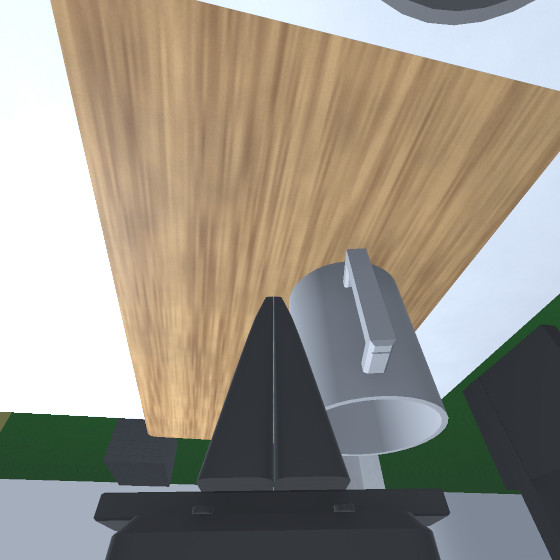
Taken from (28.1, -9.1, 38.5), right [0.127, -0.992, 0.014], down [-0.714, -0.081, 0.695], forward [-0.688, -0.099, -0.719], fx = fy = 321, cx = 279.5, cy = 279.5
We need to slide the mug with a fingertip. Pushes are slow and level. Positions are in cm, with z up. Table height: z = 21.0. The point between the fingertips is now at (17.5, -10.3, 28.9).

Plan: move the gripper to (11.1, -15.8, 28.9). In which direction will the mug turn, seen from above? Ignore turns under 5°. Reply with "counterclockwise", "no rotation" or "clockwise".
no rotation

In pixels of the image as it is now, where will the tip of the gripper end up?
(351, 380)

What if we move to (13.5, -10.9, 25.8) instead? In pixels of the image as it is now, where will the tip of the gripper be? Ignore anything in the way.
(275, 308)

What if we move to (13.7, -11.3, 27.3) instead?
(283, 327)
